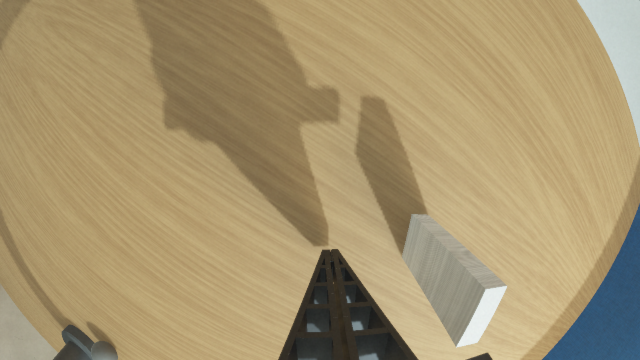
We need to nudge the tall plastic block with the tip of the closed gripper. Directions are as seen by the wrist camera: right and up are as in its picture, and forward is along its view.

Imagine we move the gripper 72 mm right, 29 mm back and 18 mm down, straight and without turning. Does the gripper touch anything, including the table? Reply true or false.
true
